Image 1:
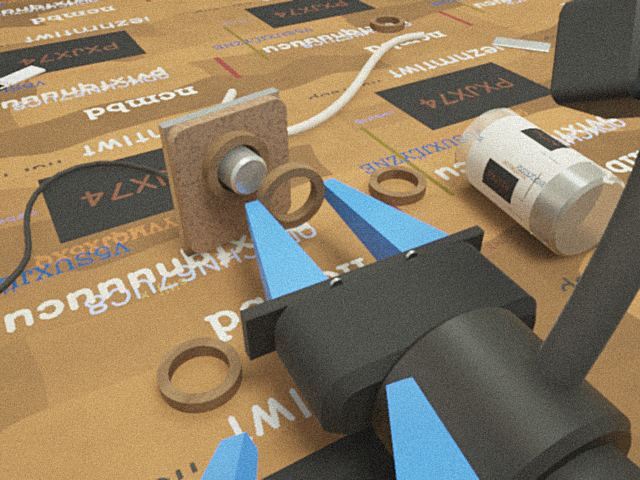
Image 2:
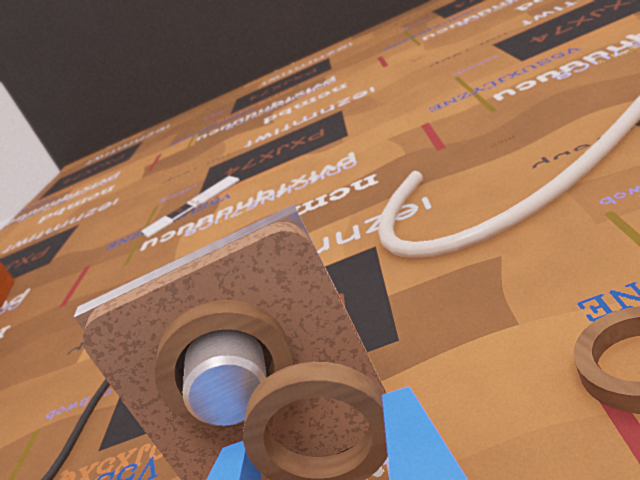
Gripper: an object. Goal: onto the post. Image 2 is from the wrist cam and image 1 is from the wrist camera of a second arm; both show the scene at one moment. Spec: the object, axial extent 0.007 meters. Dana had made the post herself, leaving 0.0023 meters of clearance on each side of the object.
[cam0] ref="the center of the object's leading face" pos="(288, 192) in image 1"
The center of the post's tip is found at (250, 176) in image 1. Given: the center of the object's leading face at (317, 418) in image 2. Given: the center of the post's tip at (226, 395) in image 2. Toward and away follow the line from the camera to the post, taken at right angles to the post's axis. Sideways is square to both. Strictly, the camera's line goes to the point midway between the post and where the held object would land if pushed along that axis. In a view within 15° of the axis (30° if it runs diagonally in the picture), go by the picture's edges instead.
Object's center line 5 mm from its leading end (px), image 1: (292, 197)
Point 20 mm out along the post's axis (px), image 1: (275, 195)
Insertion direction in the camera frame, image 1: [-0.62, -0.48, 0.63]
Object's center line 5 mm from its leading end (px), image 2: (317, 434)
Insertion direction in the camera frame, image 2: [-0.16, -0.38, 0.91]
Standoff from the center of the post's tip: 5 mm
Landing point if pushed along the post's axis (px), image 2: (314, 404)
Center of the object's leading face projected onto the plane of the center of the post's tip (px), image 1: (282, 188)

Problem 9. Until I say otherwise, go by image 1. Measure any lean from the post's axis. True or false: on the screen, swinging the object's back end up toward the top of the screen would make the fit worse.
False

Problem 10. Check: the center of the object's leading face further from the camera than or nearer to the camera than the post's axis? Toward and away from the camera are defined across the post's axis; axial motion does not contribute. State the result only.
Further

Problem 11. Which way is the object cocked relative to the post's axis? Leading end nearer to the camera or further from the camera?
Further
